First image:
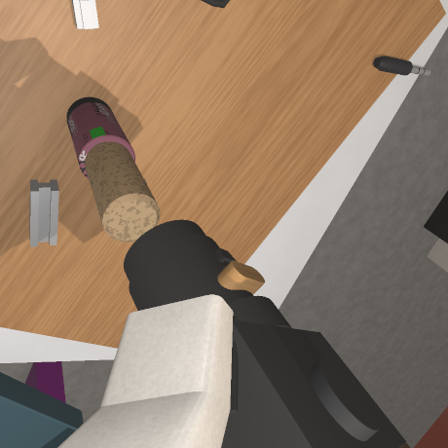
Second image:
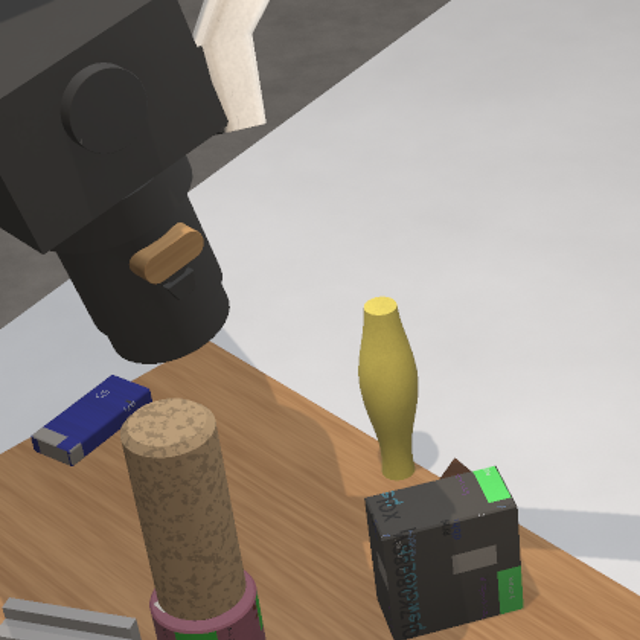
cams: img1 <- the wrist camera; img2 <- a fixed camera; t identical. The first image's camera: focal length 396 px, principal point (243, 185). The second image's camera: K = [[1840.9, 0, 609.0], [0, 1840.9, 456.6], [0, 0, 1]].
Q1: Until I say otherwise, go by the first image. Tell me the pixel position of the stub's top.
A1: (133, 220)
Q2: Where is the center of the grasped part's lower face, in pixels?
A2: (165, 251)
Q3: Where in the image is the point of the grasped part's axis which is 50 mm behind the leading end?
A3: (242, 384)
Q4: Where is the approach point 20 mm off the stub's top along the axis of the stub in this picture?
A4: (145, 249)
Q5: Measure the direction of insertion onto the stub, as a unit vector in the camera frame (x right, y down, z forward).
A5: [-0.44, -0.46, 0.77]
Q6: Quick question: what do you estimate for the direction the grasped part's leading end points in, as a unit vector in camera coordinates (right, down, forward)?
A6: [-0.52, -0.59, 0.61]
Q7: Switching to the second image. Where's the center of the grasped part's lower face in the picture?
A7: (171, 322)
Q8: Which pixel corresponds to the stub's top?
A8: (166, 421)
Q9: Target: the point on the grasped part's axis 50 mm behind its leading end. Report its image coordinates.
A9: (86, 150)
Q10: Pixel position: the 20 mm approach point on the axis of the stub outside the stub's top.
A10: (153, 356)
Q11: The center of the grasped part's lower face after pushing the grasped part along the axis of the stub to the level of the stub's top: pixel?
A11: (192, 432)
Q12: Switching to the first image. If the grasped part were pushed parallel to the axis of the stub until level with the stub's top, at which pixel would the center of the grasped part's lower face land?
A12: (141, 203)
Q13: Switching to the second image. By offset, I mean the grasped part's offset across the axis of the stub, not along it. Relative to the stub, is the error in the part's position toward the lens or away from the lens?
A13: Toward the lens
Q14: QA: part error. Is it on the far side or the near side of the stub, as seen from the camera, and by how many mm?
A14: Near side, 6 mm
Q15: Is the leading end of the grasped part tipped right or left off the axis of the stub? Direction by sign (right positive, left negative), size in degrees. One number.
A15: 12
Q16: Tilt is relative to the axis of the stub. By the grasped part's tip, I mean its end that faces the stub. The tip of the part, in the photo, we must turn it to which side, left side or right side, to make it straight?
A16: left
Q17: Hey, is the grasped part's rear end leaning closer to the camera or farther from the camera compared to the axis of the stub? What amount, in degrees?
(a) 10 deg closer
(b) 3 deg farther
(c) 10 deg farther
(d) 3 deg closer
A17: d
